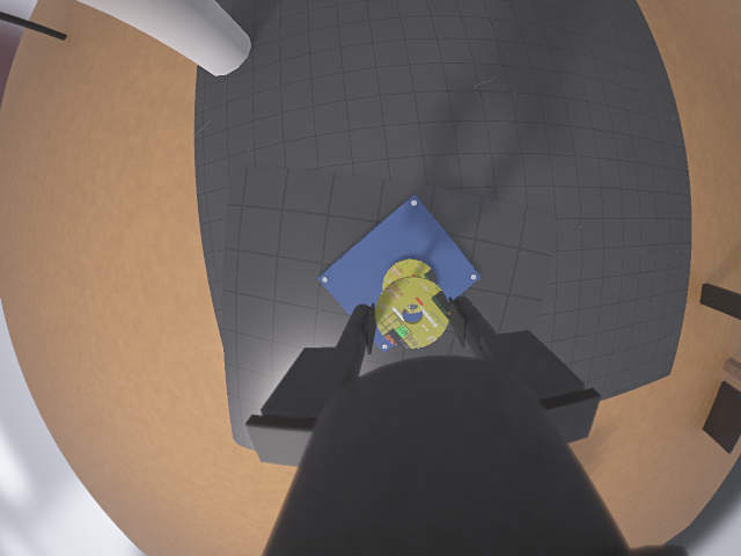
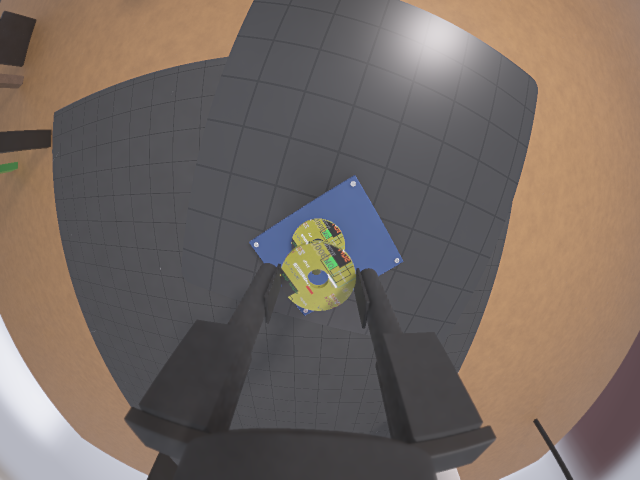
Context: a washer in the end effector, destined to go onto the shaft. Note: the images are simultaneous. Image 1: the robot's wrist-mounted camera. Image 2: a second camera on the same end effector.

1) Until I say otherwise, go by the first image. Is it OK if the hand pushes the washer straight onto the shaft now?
Yes. It's lined up and straight, so guide it straight on.
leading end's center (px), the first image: (412, 312)
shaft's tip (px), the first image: (413, 305)
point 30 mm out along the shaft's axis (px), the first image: (416, 319)
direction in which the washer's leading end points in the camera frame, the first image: [0.09, -0.20, 0.98]
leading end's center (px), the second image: (318, 275)
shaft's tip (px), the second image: (316, 270)
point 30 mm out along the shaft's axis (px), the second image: (314, 291)
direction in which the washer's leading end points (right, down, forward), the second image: [0.02, -0.30, 0.96]
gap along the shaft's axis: 10.7 mm
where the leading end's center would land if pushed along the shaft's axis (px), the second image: (318, 269)
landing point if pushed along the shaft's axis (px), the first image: (411, 307)
